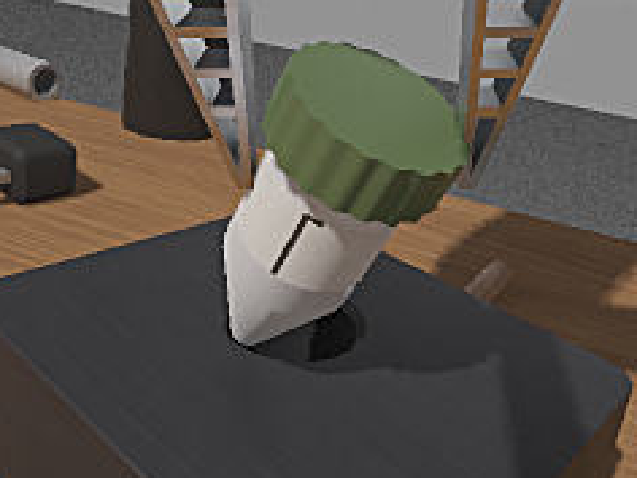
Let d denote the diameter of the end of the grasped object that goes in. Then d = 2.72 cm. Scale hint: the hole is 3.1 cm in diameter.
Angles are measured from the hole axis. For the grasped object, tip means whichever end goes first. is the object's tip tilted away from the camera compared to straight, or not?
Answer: yes
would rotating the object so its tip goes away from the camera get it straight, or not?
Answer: no
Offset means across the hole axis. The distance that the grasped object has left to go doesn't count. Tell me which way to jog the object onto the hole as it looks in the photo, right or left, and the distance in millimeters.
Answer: Right, 10.0 millimeters
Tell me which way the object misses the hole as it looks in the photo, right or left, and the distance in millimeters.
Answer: Left, 10.0 millimeters
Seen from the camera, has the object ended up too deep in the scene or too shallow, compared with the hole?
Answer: Too shallow
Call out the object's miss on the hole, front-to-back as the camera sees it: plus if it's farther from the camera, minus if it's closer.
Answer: -13.1 mm
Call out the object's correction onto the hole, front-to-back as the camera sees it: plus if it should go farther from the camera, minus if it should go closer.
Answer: +13.1 mm
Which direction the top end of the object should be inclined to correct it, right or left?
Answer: It should be inclined to the left.
